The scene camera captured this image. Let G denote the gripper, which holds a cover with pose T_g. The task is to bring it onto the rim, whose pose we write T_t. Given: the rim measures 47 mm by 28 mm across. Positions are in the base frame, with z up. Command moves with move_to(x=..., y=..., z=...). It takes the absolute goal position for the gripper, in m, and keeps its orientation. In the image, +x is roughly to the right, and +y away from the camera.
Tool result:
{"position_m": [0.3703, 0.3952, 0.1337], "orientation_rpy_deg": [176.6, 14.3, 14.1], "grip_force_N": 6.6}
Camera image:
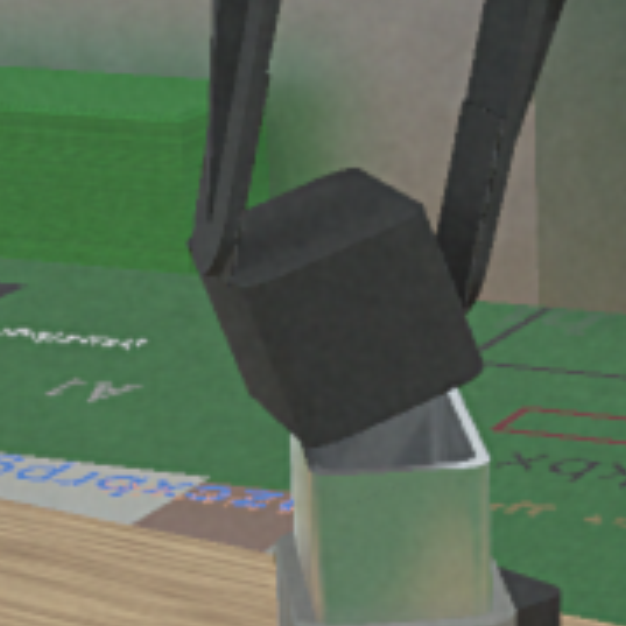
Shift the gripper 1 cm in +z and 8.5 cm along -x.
move_to(x=0.2853, y=0.3952, z=0.1437)

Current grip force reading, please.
6.6 N
